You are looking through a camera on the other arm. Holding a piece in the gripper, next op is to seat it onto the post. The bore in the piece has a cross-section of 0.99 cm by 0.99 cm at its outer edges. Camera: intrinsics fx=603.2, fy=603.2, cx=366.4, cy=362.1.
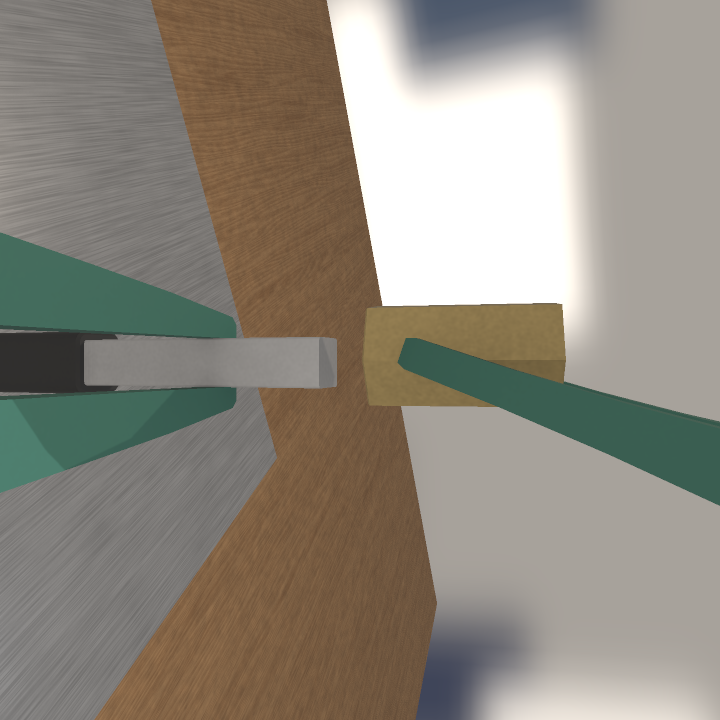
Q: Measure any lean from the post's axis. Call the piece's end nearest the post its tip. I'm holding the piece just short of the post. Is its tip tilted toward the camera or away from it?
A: Toward the camera.

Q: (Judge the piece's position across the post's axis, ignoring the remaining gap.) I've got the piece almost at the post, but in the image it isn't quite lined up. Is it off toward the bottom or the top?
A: top

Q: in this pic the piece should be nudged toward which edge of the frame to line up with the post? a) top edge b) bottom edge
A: b

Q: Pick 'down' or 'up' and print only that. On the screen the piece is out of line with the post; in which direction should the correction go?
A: down
